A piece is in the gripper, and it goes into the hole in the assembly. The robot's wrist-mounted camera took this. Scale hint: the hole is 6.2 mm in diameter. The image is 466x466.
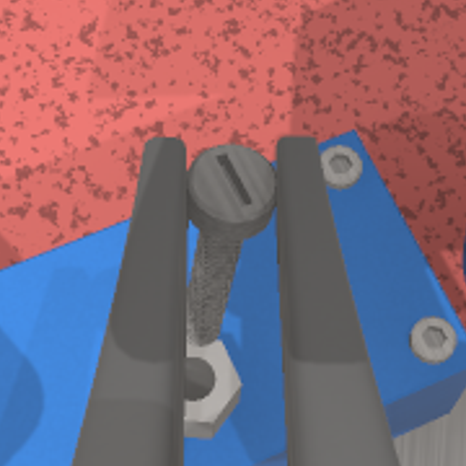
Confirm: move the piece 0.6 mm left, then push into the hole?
No. Tilt the piece's tail end 4° left and 8° closer to the camera, pivoting on its tip. Then make that move, and push it straight in.
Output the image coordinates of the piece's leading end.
x=199, y=329
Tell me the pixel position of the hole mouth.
x=192, y=378
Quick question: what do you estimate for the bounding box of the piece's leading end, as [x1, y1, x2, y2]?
[180, 311, 219, 347]
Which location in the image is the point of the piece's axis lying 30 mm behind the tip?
x=229, y=197
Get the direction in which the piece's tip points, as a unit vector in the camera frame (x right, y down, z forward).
[-0.14, 0.53, 0.83]
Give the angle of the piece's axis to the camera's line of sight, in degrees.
28°
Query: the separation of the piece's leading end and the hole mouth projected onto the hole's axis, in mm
20.2 mm
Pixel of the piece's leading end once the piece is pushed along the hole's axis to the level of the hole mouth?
x=197, y=379
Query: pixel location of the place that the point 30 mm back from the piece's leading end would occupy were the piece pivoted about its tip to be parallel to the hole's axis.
x=205, y=230
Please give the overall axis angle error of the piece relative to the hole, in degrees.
9°
